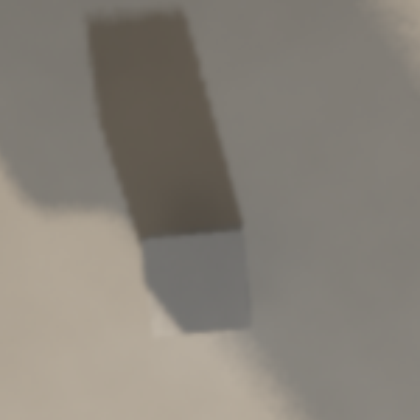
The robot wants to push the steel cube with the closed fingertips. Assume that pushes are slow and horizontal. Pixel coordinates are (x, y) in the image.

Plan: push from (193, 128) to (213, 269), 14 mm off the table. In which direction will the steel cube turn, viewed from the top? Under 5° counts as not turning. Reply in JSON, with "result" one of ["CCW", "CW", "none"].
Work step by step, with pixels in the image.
In the image, it goes mostly down.
The center of mass is at (200, 277).
The push's line passes right of the center of mass.
Pushing down, right of the center of mass, turns it clockwise.
Answer: {"result": "CW"}
